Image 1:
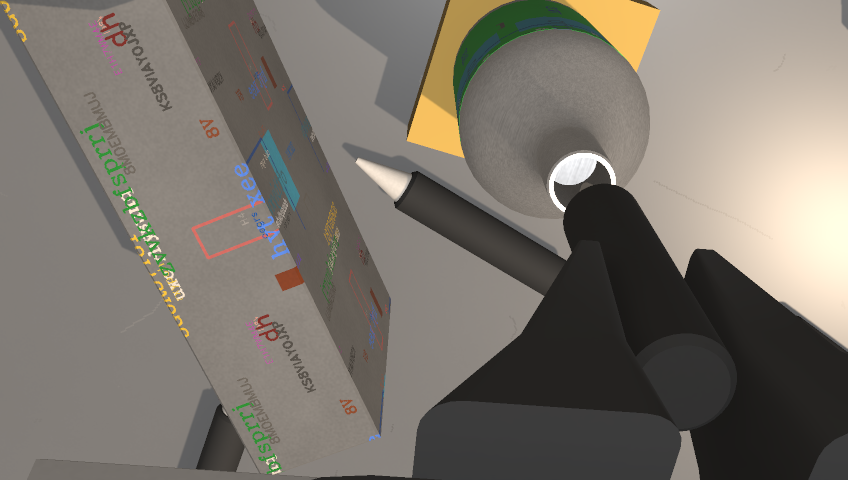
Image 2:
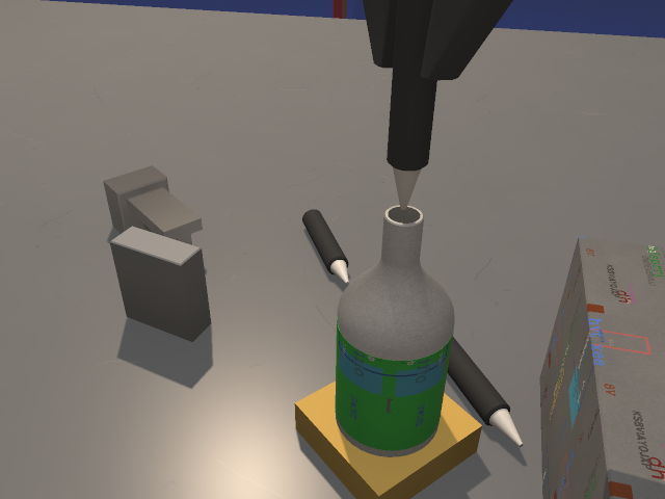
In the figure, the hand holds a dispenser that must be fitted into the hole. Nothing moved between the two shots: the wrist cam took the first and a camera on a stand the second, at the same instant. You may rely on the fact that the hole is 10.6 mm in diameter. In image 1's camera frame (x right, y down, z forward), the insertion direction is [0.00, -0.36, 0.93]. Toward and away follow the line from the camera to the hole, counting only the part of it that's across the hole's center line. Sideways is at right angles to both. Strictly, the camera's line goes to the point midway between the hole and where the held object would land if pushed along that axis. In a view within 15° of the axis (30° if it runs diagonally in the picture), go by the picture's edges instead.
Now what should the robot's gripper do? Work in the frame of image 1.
It's lined up and straight, so push it straight in.

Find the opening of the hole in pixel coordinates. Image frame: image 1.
(582, 185)

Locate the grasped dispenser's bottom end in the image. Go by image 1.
(586, 187)

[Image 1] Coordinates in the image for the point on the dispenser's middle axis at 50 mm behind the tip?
(642, 305)

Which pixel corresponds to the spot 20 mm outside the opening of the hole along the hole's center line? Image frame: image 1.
(600, 222)

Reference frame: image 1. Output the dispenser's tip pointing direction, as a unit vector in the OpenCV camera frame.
[0.00, -0.37, 0.93]

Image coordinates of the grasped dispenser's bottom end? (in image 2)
(403, 208)

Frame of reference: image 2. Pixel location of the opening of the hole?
(404, 214)

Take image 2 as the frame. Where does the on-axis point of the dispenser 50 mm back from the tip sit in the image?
(416, 53)

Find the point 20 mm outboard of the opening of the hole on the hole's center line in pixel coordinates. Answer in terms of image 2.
(408, 159)

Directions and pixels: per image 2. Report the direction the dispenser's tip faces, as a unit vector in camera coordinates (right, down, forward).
[-0.01, 0.83, 0.56]

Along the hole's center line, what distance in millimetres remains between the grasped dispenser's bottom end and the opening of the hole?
2 mm

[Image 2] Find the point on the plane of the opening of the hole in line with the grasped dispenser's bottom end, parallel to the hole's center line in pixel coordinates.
(402, 214)

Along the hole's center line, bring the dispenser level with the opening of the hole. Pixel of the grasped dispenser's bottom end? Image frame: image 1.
(584, 183)
